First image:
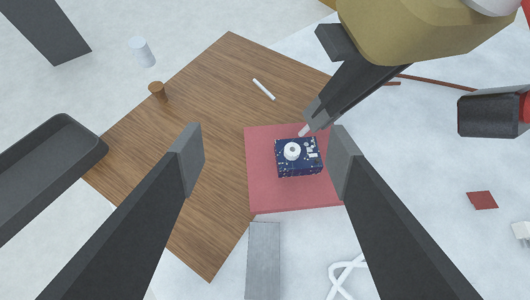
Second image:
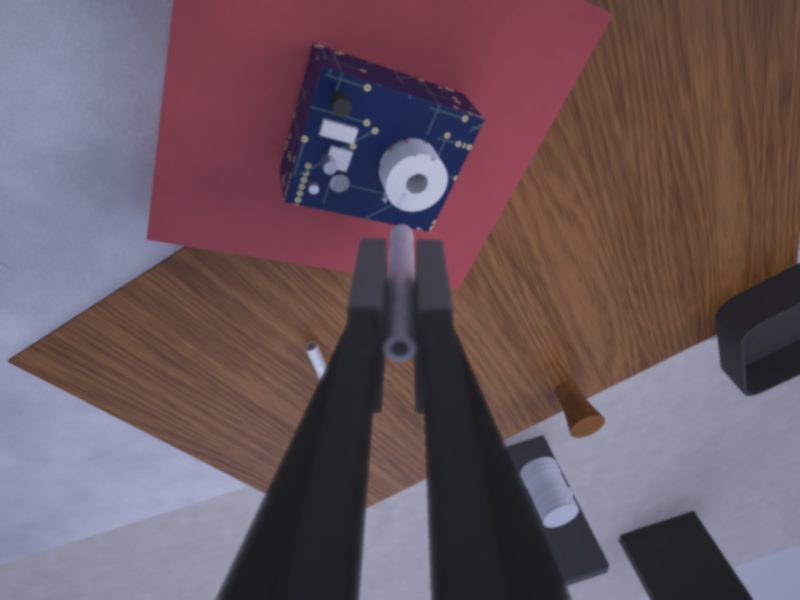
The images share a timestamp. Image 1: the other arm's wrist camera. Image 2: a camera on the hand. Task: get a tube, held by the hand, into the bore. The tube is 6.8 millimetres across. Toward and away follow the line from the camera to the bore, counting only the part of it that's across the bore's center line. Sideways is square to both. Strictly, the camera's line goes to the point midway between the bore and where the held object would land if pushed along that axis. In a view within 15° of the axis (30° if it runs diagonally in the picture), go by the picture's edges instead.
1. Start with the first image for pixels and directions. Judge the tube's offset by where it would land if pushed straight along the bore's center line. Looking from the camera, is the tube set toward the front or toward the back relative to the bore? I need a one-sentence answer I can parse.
It is set toward the back.
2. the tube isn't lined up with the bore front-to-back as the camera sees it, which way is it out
back, away from the camera
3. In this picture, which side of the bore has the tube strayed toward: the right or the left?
It has strayed toward the right.
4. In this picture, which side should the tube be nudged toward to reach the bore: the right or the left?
It should be nudged toward the left.
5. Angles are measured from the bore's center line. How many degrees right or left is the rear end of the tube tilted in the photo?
19.1° right.
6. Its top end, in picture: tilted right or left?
right
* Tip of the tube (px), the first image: [300, 134]
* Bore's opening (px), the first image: [292, 149]
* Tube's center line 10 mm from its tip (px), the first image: [304, 130]
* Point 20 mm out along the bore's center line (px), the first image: [294, 140]
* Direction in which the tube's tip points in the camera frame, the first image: [-0.33, 0.39, 0.86]
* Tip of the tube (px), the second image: [401, 235]
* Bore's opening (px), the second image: [417, 183]
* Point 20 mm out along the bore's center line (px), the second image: [434, 217]
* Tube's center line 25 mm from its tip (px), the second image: [401, 272]
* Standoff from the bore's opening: 21.7 mm
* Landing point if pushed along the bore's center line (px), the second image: [386, 197]
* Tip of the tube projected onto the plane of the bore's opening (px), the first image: [298, 143]
